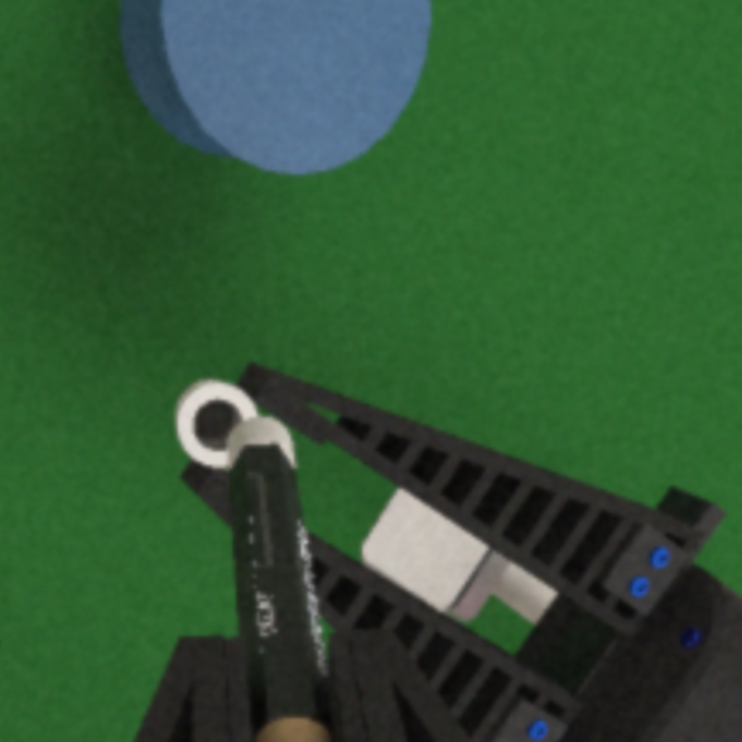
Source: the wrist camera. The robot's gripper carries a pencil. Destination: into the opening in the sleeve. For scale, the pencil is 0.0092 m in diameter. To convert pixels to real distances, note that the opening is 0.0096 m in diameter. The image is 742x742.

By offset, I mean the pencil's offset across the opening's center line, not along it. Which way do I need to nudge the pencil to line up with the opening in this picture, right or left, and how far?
Left, 3.1 mm

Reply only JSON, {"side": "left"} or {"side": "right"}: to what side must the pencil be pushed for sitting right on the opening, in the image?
{"side": "left"}

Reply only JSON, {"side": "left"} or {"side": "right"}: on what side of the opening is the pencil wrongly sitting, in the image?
{"side": "right"}

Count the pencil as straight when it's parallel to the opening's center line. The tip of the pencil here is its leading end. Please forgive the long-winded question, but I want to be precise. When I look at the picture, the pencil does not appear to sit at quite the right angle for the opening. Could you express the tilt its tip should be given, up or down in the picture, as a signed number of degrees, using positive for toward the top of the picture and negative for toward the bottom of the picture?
-22°

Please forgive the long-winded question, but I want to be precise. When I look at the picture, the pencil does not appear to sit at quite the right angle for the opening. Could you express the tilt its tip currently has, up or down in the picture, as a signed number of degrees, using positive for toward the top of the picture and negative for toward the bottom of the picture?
+22°

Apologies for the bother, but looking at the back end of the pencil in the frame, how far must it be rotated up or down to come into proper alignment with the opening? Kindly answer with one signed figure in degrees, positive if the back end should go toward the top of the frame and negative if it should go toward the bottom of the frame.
+22°
